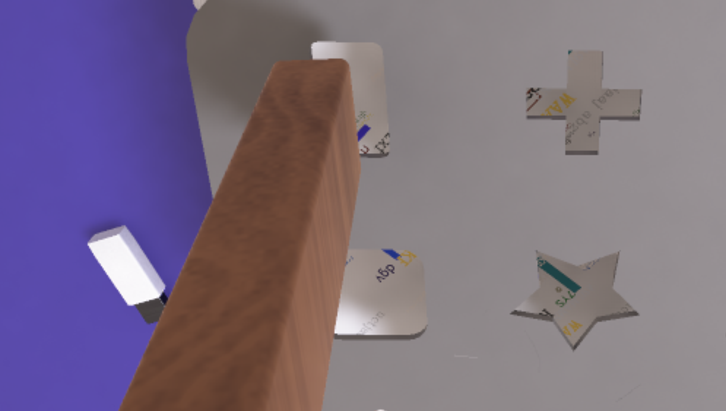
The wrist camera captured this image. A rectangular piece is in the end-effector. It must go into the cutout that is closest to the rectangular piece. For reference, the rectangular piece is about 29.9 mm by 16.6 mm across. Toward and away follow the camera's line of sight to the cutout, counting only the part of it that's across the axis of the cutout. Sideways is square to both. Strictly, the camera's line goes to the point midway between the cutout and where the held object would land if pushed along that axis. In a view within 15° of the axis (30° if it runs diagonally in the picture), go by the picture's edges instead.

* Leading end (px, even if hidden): [319, 118]
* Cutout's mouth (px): [350, 101]
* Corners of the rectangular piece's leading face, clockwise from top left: [278, 63], [344, 61], [356, 169], [295, 172]
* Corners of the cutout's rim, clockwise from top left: [308, 41], [382, 42], [390, 157], [321, 157]
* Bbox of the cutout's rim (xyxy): [308, 41, 390, 157]
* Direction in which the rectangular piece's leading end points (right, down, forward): [-0.11, -0.46, 0.88]
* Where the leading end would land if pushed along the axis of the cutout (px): [330, 97]
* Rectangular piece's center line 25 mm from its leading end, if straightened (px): [290, 172]
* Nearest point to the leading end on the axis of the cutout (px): [340, 123]

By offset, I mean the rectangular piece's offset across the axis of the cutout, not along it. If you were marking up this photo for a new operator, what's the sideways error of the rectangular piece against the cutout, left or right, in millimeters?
Left, 4.8 mm

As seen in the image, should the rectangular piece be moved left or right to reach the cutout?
Right

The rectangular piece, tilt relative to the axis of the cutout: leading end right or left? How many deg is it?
Left, 5°

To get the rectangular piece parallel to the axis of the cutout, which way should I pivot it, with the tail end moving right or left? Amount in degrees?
Left, 5°
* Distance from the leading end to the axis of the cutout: 5.0 mm
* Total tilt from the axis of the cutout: 6°
